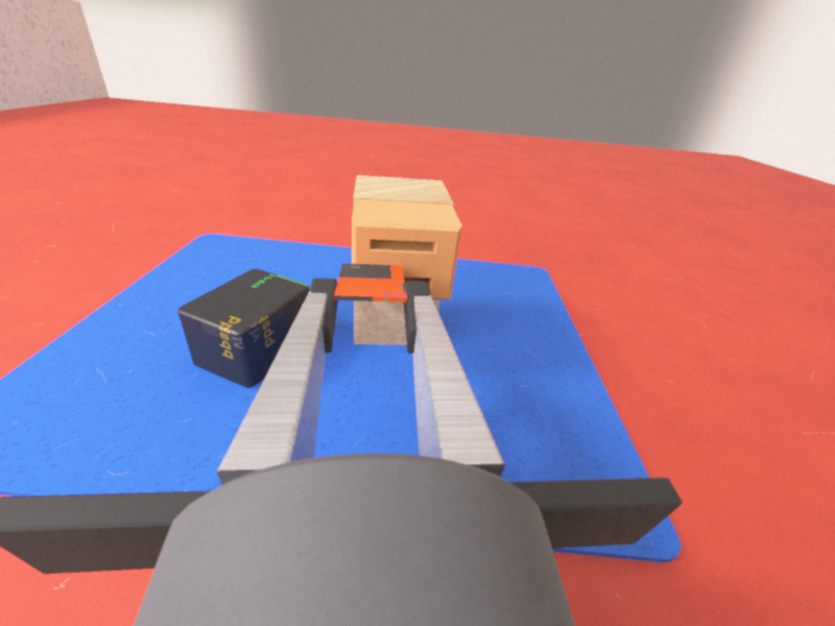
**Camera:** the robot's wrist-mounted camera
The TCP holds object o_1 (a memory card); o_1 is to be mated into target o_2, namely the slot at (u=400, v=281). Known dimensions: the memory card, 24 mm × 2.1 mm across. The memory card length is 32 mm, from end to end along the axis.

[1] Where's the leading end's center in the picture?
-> (372, 266)

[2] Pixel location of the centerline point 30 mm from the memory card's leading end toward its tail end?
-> (371, 296)

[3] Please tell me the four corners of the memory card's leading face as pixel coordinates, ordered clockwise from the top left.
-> (342, 262), (401, 265), (401, 270), (342, 267)

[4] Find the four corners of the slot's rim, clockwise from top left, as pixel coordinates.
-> (370, 276), (431, 278), (430, 287), (370, 285)

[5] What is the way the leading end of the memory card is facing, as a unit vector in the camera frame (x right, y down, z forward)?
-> [-0.09, -0.44, 0.89]

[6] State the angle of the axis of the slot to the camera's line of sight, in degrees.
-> 29 degrees

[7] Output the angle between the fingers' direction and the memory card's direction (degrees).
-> 14 degrees

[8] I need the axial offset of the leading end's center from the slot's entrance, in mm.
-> 2.5 mm

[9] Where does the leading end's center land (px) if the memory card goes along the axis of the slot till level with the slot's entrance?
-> (372, 263)

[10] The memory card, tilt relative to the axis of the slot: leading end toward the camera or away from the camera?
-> Away

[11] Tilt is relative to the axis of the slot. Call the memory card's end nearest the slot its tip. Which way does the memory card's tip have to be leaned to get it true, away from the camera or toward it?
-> Toward

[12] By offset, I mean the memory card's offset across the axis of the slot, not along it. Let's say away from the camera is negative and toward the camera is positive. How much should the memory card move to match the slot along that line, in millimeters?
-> -9.0 mm

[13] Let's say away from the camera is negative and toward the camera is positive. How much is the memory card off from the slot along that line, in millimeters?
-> +9.0 mm

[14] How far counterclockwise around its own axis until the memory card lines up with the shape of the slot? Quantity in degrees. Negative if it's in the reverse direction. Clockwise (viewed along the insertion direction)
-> 0
